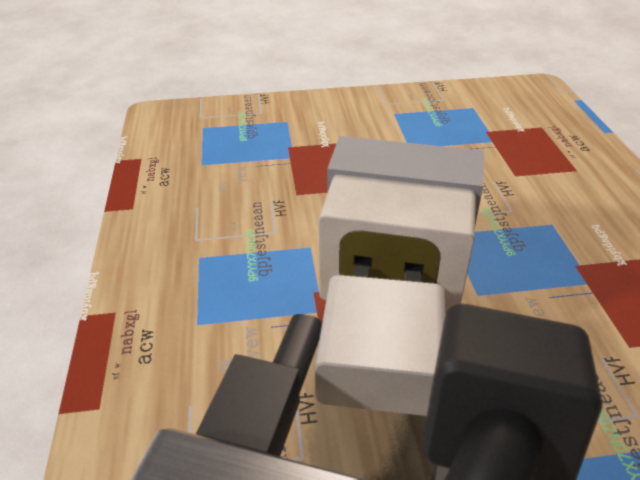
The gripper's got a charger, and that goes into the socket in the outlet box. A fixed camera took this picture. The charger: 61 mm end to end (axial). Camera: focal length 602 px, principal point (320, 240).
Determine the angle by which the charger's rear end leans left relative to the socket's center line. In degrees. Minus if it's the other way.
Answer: -5

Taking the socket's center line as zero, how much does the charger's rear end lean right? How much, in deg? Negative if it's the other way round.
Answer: 5

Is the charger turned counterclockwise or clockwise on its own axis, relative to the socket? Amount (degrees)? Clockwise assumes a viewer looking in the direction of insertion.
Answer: 0°

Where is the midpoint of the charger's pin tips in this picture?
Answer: (387, 271)

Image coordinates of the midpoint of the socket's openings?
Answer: (388, 264)

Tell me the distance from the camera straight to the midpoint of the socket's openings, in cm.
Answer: 26.0 cm

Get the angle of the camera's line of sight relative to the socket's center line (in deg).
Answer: 43°

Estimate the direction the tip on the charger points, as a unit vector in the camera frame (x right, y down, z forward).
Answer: [0.13, -0.65, 0.75]

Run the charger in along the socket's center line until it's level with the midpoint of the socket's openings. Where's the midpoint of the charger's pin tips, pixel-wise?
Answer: (387, 268)

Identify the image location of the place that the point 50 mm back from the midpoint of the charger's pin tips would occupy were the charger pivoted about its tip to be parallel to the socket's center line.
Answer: (369, 363)
